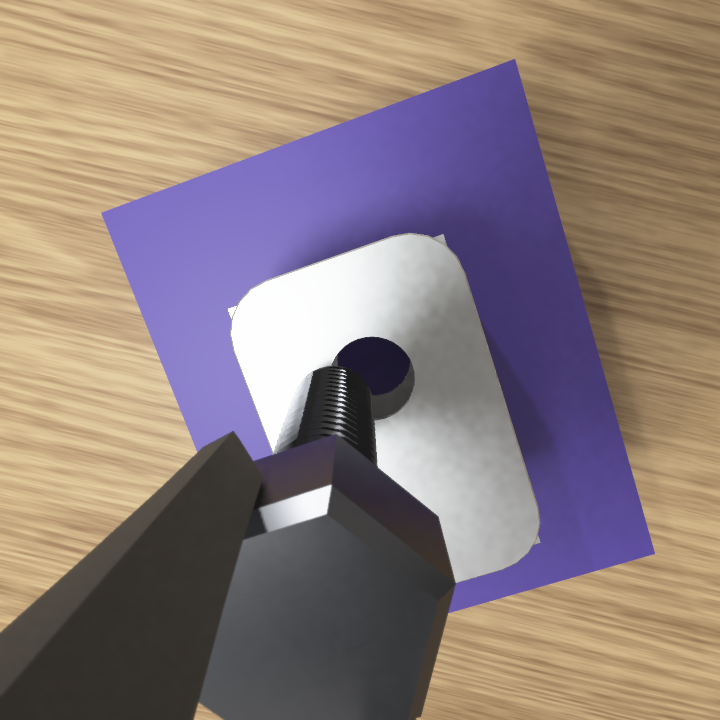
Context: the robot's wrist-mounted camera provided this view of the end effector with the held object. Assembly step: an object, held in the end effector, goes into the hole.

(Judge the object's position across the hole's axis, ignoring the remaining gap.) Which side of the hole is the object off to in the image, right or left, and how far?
Left, 9.4 mm
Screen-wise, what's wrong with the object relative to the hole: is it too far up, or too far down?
It's too far down on the screen.
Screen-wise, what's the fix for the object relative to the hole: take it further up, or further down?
Take it further up on the screen.
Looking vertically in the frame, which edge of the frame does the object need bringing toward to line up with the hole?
The top edge
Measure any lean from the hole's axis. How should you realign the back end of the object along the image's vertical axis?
Tilt it up
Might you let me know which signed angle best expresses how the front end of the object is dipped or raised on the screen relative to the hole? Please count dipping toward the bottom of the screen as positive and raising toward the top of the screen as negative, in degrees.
-4°
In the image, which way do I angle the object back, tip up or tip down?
Tip down
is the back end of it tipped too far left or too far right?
right
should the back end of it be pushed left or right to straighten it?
left
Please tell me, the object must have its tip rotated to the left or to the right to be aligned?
To the right.
